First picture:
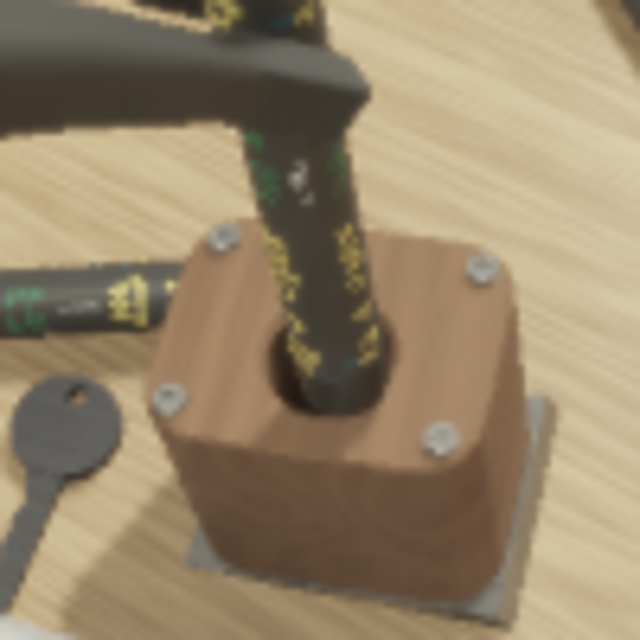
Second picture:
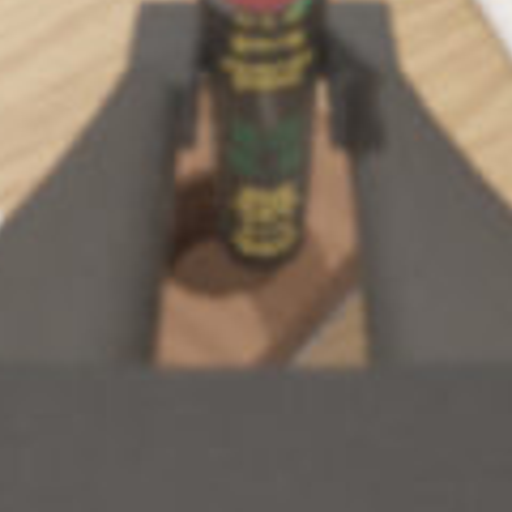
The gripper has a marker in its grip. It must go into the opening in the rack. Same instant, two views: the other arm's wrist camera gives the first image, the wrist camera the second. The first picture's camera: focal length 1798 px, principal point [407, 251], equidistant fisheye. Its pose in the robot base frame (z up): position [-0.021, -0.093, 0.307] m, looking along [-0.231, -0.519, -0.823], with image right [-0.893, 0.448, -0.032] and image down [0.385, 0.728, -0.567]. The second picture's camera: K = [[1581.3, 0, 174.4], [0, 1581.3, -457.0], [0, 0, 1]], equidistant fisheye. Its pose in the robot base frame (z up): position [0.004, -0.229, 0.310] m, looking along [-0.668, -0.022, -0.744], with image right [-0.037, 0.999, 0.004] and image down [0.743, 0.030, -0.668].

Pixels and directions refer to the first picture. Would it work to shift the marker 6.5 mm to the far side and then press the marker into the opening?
Yes. It's already straight, so go ahead.

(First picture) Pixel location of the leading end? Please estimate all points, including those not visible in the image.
[346, 383]

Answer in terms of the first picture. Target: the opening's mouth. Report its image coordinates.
[327, 355]

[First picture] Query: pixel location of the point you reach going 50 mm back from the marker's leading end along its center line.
[299, 167]

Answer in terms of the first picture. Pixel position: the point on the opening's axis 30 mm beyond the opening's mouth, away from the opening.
[294, 236]

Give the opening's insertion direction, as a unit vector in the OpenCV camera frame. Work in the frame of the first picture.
[0.11, 0.58, 0.81]

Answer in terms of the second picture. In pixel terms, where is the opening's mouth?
[217, 234]

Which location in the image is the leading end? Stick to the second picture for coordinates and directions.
[262, 232]

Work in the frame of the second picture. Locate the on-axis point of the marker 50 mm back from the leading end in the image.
[263, 124]

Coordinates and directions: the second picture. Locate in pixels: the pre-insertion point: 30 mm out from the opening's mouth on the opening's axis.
[212, 181]

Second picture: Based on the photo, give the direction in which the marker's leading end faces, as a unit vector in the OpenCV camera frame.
[0.05, 0.64, 0.76]

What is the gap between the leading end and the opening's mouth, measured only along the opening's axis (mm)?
1.2 mm

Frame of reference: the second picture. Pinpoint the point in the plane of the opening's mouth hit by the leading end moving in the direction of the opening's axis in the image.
[262, 233]

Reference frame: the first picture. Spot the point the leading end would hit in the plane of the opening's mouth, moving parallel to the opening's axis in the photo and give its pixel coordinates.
[347, 388]

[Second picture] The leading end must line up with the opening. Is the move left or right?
left

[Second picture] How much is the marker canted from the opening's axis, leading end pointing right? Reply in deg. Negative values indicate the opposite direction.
0

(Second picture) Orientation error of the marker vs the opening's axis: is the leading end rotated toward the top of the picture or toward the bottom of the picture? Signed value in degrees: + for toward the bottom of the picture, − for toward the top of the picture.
1
